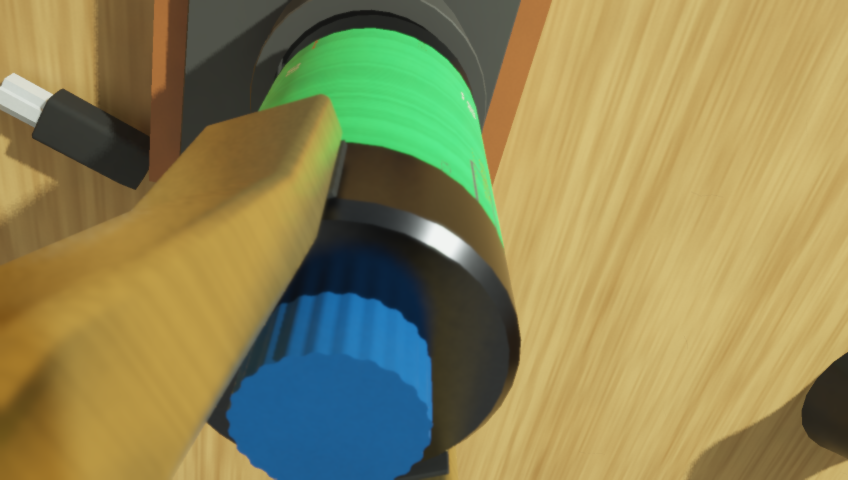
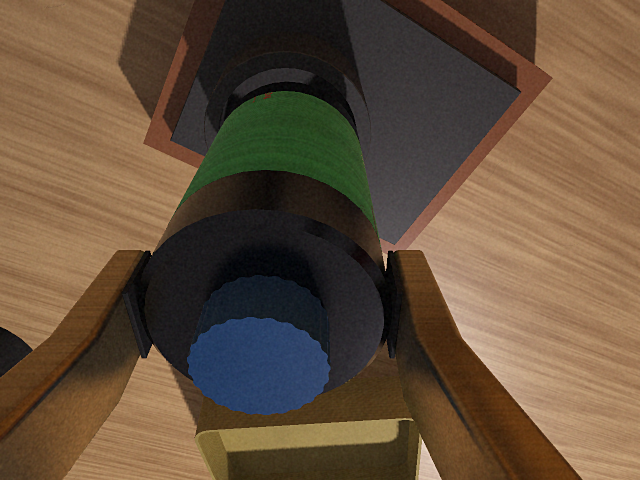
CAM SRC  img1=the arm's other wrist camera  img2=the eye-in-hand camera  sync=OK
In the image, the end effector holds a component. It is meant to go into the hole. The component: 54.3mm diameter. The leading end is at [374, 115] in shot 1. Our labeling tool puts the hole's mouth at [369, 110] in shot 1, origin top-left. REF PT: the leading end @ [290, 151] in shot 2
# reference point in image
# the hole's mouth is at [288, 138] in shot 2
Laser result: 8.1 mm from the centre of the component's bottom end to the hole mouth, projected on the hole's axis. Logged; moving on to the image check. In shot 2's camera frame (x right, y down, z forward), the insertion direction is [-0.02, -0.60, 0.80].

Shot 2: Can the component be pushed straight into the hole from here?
No. Swing the component's back end 4° to the far side, pivoting on its leading end. Move the component 1 mm left and 2 mm to the near side. Then guide it straight in.
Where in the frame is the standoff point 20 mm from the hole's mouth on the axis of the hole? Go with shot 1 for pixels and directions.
[369, 137]
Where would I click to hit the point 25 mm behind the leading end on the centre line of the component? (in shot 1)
[369, 154]
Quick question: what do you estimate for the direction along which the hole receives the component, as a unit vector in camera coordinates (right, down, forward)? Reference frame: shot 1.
[-0.06, -0.51, 0.86]
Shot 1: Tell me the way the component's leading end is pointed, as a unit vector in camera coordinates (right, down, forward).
[0.00, -0.54, 0.84]
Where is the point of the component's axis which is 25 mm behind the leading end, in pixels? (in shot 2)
[286, 179]
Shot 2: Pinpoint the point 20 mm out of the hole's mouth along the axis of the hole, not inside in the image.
[286, 161]
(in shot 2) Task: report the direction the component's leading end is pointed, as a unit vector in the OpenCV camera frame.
[0.00, -0.54, 0.84]
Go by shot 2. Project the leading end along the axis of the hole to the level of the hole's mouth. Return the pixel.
[291, 142]
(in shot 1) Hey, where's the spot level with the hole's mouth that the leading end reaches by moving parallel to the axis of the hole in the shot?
[374, 105]
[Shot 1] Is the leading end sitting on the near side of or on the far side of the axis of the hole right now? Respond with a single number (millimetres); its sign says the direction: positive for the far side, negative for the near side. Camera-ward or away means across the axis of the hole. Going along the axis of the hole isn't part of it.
-2
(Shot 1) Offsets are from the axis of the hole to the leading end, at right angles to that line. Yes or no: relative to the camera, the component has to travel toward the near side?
No
